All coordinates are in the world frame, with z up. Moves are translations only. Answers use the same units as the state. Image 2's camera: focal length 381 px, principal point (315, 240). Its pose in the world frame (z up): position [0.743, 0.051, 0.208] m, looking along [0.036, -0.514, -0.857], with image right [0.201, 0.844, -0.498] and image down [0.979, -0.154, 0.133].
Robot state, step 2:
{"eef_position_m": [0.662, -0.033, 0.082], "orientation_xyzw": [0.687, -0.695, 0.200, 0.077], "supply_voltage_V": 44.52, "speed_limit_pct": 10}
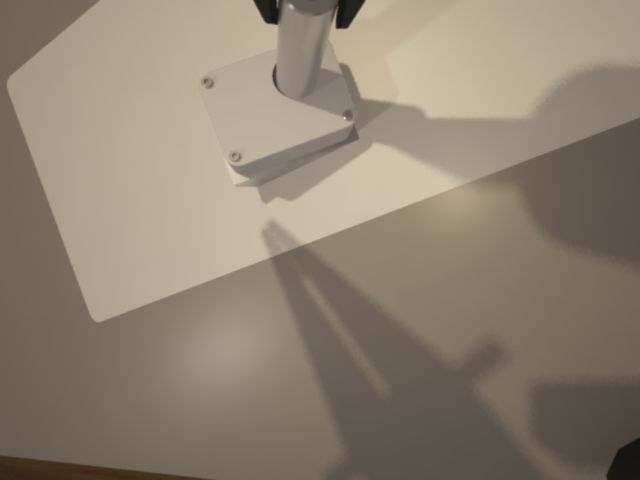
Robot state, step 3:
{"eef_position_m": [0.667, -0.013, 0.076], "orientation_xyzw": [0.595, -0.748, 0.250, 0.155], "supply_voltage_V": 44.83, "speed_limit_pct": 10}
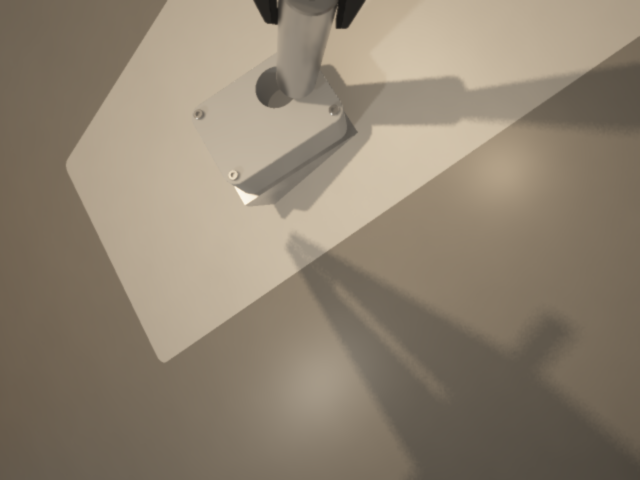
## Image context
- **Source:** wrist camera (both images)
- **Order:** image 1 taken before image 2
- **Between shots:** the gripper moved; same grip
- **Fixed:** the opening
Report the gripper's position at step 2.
[0.662, -0.033, 0.082]
